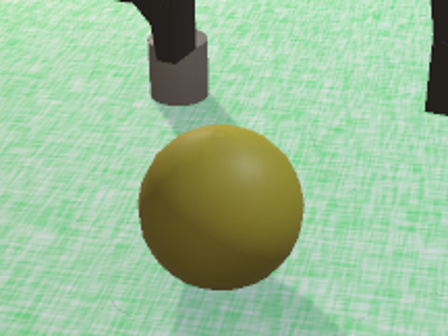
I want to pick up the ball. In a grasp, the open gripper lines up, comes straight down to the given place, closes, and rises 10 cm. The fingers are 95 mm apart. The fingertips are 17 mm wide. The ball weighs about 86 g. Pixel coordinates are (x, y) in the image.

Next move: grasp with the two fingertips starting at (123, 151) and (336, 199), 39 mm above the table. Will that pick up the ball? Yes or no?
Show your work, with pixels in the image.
Way in: clear.
The fingers overlap it by 25 mm from their tips.
Width at the pads: 61 mm
Once gripped, the pads press on it about 20° from head-on.
Weight: about 86 g
Center of mass: (221, 208), 15 mm horizontally from the middle of where it's gripped
The pads can hold that.
Answer: Yes
